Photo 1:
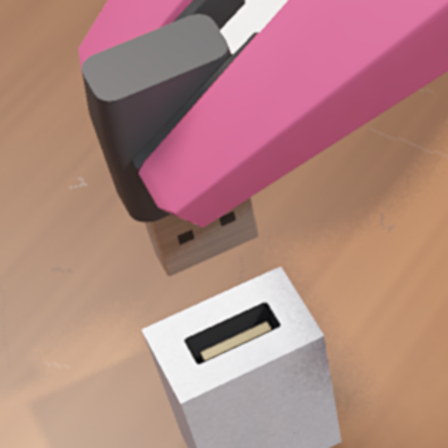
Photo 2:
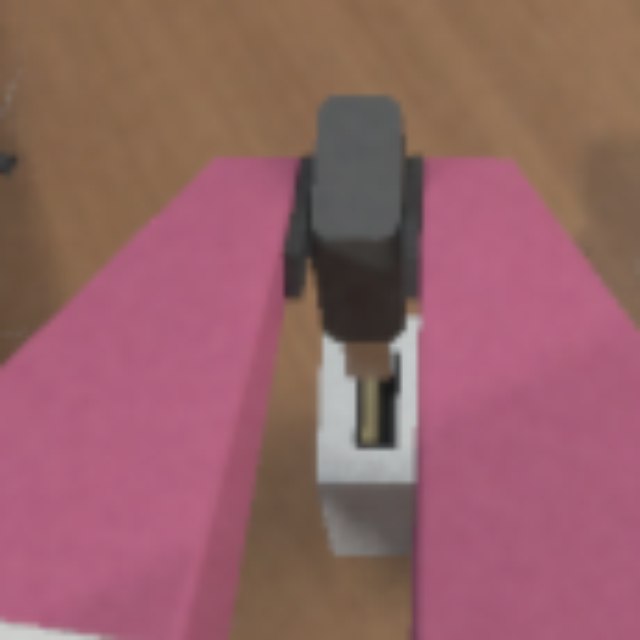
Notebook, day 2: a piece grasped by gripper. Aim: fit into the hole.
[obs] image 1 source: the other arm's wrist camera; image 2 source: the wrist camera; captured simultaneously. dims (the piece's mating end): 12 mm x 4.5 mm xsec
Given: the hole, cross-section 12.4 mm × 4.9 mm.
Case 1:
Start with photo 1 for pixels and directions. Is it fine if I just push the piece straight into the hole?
Yes. It's lined up and straight, so slide it straight in.
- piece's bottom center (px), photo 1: (207, 245)
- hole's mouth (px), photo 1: (232, 332)
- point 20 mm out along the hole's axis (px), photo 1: (207, 240)
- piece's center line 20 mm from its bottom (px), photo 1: (175, 130)
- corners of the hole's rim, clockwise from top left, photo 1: (182, 339), (266, 300), (282, 326), (197, 366)
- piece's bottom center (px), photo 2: (370, 325)
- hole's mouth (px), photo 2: (377, 398)
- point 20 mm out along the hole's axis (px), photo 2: (369, 323)
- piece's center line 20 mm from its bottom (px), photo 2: (362, 228)
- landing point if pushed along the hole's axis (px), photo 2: (377, 397)
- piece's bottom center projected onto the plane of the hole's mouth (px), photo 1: (231, 333)

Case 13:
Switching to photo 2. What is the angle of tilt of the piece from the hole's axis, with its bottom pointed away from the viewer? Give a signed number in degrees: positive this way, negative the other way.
0
